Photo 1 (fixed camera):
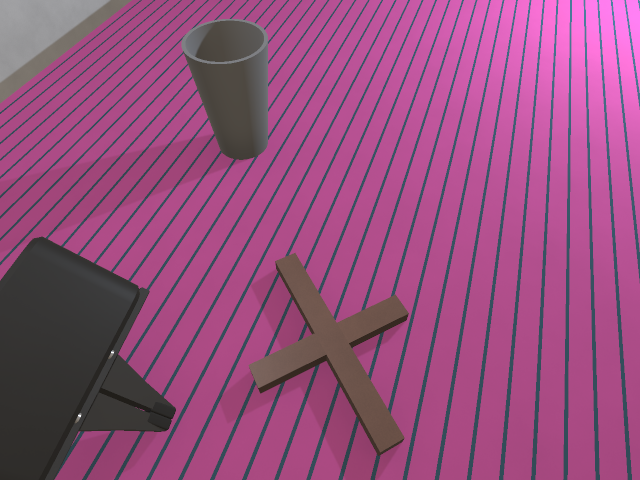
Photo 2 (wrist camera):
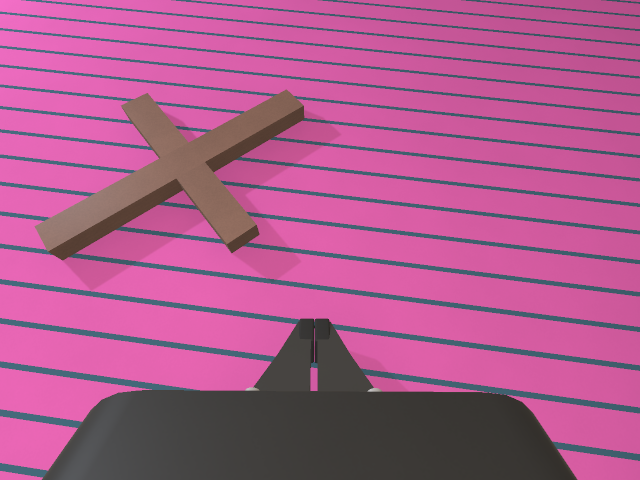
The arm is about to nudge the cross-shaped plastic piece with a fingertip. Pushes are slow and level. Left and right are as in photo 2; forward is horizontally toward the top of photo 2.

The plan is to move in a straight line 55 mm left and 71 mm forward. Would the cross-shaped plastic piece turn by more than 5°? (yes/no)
no

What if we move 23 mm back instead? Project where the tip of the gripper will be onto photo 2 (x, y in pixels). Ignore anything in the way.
(314, 386)

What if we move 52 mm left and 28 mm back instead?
(180, 401)
